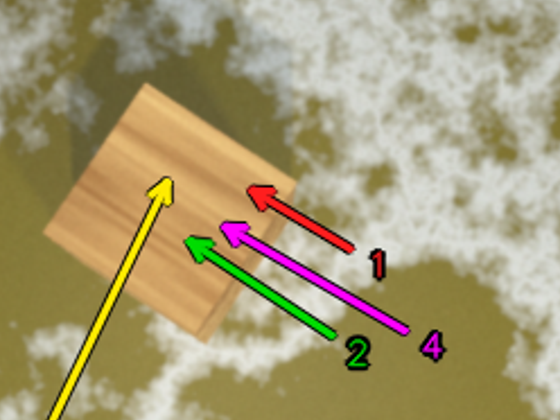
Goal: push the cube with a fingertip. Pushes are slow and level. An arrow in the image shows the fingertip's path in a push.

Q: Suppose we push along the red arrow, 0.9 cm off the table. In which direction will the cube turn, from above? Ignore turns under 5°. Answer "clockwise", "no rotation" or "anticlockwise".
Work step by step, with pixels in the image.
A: The push goes from [350, 249] to [252, 190].
In the image, it goes mostly left.
The center of mass is at [178, 225]. Projected to the push's height, it's at [182, 234].
The push's line passes above the center of mass.
Pushing left, above the center of mass, turns it counterclockwise.
Answer: anticlockwise
